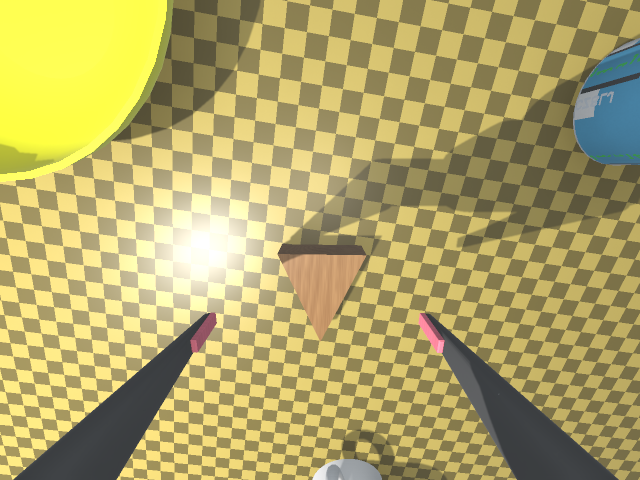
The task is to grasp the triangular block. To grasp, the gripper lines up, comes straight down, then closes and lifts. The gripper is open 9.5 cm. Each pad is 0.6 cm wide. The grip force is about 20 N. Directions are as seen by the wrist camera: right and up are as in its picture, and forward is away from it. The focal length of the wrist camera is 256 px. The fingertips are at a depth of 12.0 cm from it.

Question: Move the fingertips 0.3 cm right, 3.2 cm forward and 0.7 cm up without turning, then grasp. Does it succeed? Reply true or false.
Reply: false

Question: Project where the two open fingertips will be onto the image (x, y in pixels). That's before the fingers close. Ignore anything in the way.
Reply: (243, 288) and (403, 289)

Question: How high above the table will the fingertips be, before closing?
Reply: 2.7 cm

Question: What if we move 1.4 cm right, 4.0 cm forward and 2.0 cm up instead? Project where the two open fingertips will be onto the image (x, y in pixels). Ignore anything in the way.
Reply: (264, 265) and (416, 266)

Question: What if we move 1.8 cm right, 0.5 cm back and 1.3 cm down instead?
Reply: (252, 350) and (463, 350)
